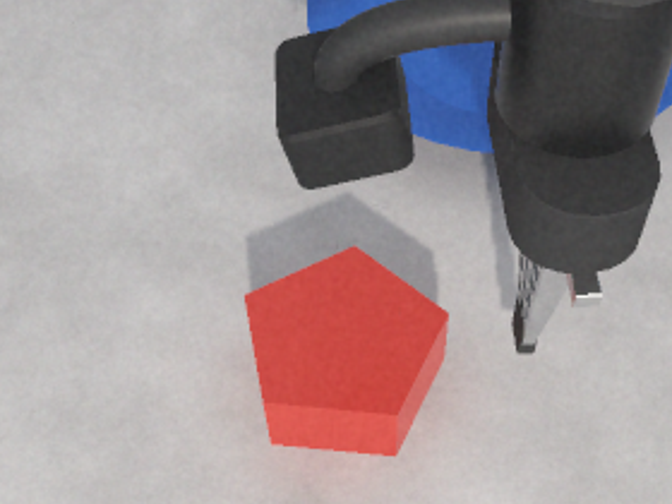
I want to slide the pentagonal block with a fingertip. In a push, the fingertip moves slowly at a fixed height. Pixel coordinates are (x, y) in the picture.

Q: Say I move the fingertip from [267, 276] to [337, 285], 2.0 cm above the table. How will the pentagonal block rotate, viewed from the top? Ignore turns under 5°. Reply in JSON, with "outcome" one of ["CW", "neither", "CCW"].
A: {"outcome": "CW"}
